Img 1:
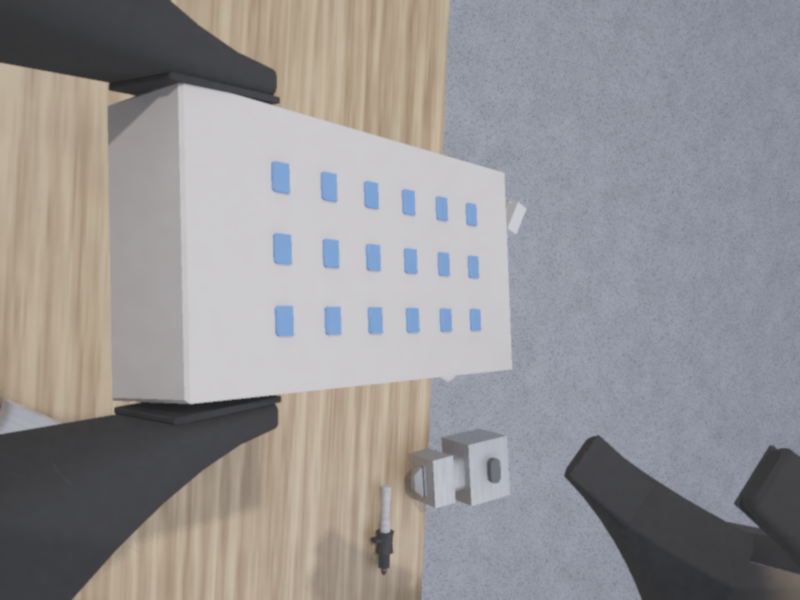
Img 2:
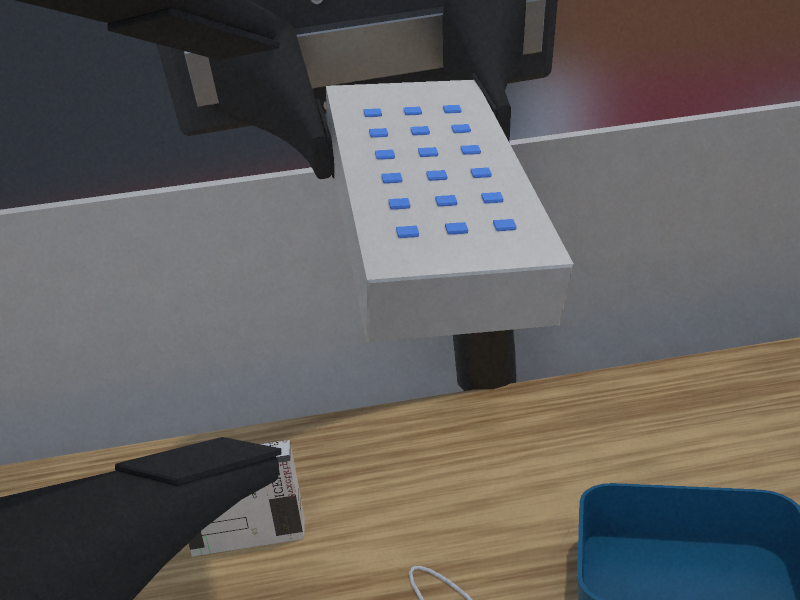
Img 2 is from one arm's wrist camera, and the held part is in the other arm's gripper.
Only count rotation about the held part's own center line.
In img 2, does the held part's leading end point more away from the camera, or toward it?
toward

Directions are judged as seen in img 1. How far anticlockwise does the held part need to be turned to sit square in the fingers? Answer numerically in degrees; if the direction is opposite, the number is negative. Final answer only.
-5

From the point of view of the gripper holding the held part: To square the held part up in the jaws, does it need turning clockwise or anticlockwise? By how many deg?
5 degrees clockwise
